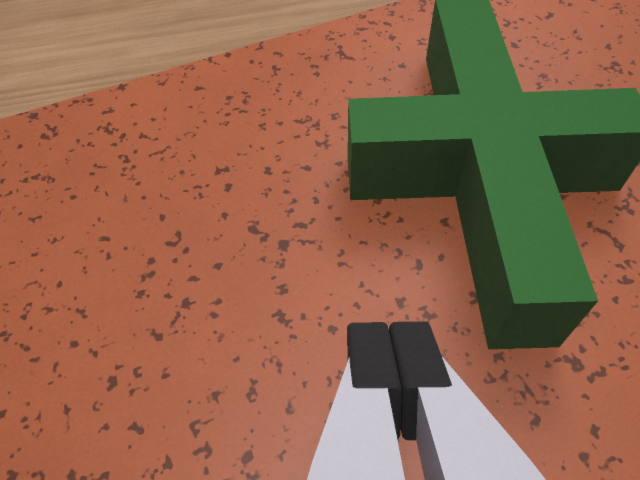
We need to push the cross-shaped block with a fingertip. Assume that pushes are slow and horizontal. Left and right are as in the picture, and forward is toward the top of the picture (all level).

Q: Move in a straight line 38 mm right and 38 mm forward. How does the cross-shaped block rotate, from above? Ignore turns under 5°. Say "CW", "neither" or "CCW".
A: CCW

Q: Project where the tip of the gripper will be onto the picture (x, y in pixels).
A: [544, 188]
